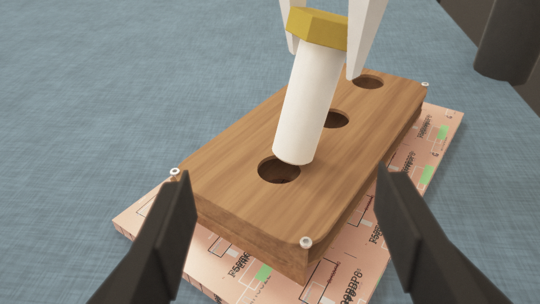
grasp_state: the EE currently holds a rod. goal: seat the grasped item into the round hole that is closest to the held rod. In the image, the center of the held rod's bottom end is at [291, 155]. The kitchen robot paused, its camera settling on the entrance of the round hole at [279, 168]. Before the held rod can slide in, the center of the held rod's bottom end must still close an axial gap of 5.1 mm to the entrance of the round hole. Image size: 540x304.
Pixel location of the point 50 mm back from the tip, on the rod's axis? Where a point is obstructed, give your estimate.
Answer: [312, 83]
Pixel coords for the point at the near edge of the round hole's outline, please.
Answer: [278, 183]
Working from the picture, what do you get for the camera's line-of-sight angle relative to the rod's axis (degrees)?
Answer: 62.9 deg
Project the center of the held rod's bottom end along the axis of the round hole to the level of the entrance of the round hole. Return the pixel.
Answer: [291, 161]
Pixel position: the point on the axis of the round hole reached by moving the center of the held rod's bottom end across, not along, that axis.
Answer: [279, 162]
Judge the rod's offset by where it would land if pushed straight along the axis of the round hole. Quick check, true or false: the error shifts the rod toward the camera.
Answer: False
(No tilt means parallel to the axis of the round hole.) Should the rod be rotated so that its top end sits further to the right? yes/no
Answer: no
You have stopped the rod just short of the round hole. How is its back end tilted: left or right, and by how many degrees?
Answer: Right, 13.6°
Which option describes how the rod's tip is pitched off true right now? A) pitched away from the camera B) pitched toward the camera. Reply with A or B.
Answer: B
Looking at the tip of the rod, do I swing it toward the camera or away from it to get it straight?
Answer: Away
